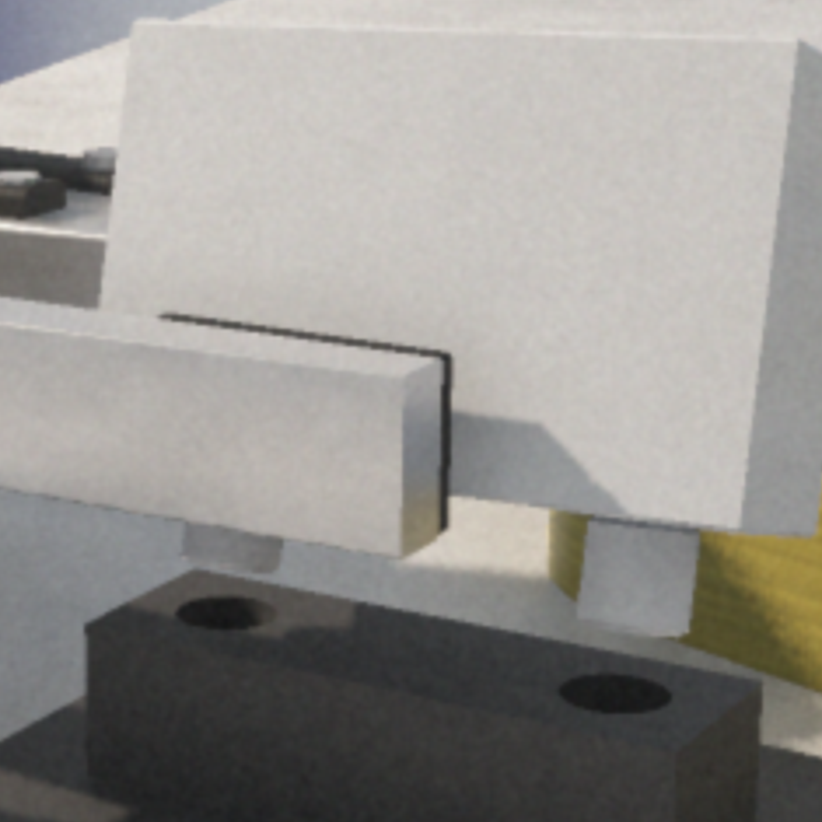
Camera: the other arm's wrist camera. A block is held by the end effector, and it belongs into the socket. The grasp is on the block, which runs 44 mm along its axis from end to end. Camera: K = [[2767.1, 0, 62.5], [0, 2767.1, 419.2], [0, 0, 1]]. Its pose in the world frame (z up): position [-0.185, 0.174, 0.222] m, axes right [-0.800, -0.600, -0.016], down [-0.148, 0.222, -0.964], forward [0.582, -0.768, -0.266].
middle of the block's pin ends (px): (421, 597)
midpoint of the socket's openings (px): (412, 651)
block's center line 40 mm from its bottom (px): (481, 99)
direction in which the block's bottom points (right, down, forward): [-0.12, 0.99, 0.01]
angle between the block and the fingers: 88°
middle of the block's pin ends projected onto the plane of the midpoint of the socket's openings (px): (420, 673)

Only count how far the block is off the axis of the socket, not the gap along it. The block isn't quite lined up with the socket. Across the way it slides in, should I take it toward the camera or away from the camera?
away

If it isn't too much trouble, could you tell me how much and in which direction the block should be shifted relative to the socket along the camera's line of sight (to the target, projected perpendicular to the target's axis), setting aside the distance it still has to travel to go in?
5.1 mm away from the camera

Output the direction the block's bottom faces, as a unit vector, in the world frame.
[-0.05, 0.28, -0.96]

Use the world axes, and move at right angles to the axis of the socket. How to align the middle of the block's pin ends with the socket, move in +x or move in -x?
+x

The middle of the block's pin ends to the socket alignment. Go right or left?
left

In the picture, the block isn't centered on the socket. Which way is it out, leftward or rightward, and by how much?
Rightward, 0.7 mm

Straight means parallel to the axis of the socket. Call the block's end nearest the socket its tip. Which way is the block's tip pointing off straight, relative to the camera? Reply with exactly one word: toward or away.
toward

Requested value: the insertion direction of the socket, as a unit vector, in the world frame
[0.00, 0.00, -1.00]

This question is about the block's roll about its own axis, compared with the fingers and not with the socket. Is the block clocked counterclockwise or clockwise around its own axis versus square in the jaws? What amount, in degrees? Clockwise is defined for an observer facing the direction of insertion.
0°

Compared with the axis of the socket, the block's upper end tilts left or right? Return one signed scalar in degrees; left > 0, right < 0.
-6

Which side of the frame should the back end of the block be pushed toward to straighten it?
Left
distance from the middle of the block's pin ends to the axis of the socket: 5.1 mm
